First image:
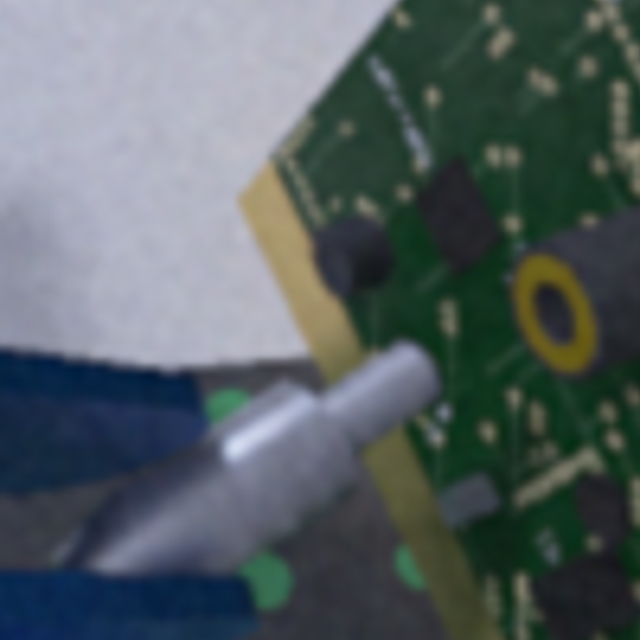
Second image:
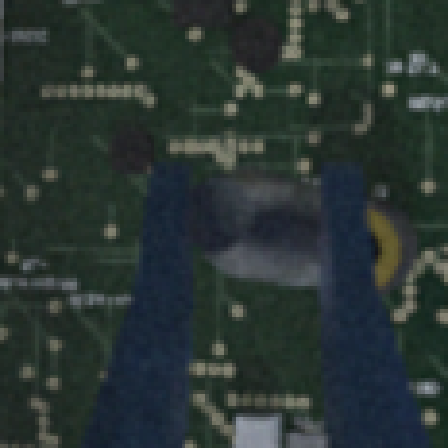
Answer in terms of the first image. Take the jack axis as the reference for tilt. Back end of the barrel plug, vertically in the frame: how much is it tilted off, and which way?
11°, down

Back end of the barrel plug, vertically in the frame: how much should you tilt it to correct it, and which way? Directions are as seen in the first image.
11°, up

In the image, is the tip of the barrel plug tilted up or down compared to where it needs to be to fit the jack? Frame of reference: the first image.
up

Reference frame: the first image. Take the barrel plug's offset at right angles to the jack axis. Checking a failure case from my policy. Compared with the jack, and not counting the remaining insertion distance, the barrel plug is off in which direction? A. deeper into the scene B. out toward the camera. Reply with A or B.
A

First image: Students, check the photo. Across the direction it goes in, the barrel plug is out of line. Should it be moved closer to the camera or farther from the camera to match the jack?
Closer

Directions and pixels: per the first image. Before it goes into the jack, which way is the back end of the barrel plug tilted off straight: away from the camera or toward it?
The back end is tilted 5° away from the camera.

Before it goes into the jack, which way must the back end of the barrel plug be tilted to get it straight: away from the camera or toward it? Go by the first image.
The back end must be tilted 5° toward the camera.

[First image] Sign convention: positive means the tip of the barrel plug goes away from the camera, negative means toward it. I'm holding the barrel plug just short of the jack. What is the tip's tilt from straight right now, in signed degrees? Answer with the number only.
-5
